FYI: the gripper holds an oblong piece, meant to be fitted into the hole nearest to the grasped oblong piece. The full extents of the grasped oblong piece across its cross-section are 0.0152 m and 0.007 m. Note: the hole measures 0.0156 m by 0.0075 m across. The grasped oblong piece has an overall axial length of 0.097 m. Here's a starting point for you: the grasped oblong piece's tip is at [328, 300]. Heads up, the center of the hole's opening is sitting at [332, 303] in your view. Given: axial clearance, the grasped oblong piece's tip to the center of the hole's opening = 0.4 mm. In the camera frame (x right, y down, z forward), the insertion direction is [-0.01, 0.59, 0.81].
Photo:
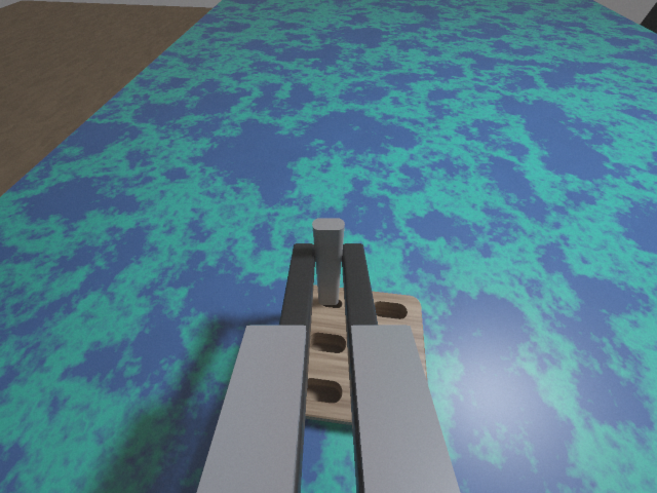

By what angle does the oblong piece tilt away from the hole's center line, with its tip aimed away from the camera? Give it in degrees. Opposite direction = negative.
3
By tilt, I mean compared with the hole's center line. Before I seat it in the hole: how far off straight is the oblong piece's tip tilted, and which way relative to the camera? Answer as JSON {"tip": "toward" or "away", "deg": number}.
{"tip": "away", "deg": 3}
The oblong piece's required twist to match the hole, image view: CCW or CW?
CW
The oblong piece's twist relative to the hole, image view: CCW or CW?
CCW
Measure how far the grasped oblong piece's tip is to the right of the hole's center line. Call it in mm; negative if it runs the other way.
-2.9
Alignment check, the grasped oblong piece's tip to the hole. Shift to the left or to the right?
Right
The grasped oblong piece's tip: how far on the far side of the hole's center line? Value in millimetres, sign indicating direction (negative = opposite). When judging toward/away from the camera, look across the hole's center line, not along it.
1.7
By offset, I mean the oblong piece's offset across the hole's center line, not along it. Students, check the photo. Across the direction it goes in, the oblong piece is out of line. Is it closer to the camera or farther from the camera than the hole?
Farther
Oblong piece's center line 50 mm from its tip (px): [328, 270]
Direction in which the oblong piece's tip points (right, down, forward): [0.00, 0.54, 0.84]
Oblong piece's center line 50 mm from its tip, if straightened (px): [329, 266]
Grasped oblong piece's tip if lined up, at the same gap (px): [332, 302]
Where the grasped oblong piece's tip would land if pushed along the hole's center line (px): [328, 300]
